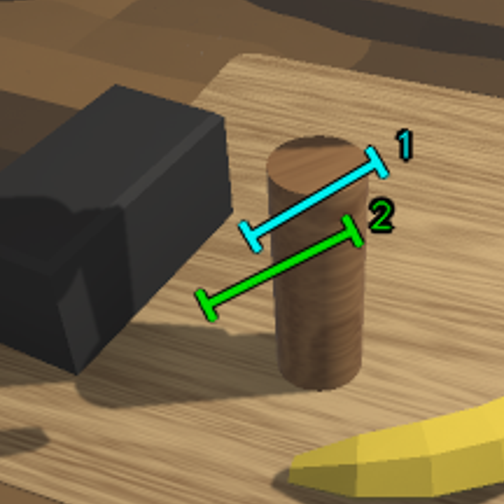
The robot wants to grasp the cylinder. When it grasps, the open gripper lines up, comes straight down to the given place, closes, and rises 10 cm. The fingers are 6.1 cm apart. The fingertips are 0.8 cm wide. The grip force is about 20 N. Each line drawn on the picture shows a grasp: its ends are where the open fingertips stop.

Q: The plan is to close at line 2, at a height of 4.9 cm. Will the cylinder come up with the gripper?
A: Yes
